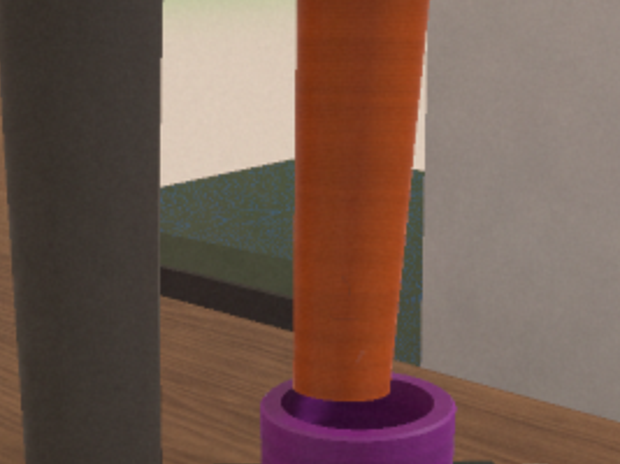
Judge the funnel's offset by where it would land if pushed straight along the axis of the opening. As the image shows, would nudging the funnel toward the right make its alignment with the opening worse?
No

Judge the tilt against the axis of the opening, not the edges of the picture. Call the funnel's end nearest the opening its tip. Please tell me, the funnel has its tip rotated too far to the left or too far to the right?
Too far to the left.

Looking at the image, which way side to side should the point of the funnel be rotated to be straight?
Right

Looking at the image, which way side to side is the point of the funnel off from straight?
Left

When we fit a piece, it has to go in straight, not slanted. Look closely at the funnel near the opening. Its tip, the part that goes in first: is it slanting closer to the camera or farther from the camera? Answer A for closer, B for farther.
A

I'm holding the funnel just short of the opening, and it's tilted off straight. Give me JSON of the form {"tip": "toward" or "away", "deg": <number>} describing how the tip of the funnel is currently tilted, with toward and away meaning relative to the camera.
{"tip": "toward", "deg": 6}
